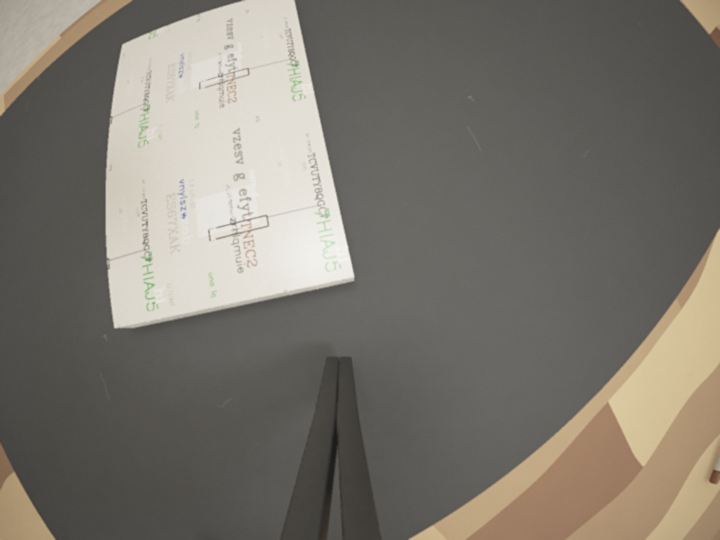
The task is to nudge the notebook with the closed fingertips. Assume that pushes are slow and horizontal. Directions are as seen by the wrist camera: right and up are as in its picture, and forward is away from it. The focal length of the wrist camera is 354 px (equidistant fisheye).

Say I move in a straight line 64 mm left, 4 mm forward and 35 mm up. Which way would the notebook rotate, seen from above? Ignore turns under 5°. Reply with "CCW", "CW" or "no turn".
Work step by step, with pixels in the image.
The push goes from (339, 375) to (174, 274).
In the image, it goes mostly left.
The center of mass is at (205, 131).
The push's line passes below the center of mass.
Pushing left, below the center of mass, turns it clockwise.
Answer: CW

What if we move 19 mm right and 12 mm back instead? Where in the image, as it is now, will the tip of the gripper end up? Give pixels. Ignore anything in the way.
(399, 386)

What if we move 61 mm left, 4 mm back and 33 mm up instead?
(169, 278)
